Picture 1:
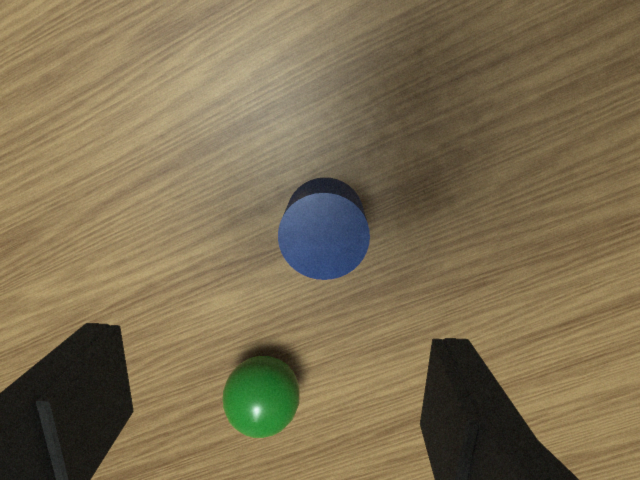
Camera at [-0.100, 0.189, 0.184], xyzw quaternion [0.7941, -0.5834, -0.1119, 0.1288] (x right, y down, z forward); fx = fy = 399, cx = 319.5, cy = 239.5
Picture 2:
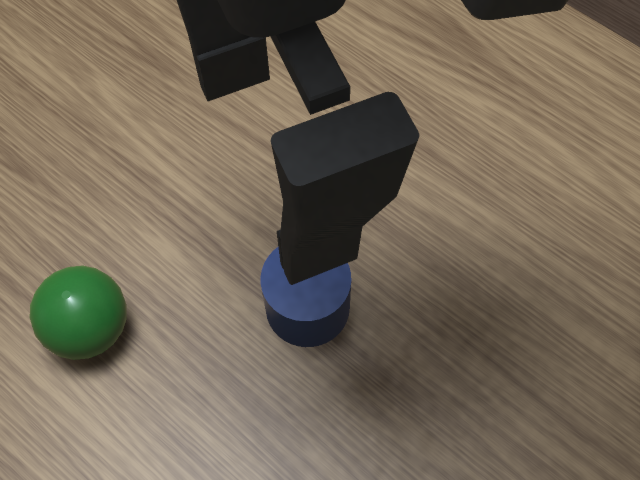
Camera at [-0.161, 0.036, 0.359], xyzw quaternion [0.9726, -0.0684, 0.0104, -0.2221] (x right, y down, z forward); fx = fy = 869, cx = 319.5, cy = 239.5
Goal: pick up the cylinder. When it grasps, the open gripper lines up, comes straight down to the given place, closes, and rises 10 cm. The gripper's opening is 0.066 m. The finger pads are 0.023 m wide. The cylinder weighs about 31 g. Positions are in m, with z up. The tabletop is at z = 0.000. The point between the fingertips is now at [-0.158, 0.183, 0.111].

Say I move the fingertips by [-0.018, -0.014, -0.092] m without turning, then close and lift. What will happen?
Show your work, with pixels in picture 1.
Open fingertips: [250, 280] and [394, 286]
Their height above the table: 0.019 m
Way in: clear.
The fingers overlap it by 0.013 m from their tips.
They only catch its edge, so the first finger pushes it aside.
Answer: A finger catches its edge, and pushes it aside.
